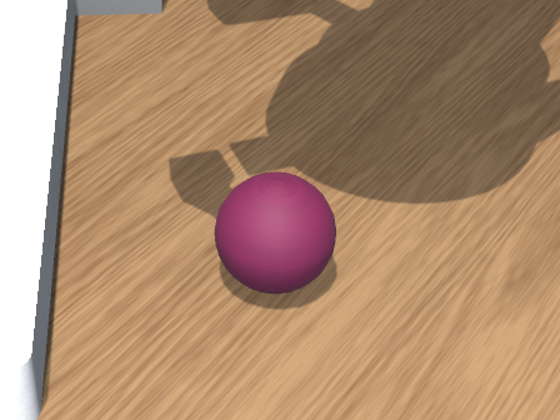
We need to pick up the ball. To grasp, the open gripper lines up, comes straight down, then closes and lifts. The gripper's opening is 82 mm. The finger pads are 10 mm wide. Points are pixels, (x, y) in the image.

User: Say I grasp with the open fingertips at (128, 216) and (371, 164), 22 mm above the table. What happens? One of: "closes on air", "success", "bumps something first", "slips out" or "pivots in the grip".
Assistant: slips out
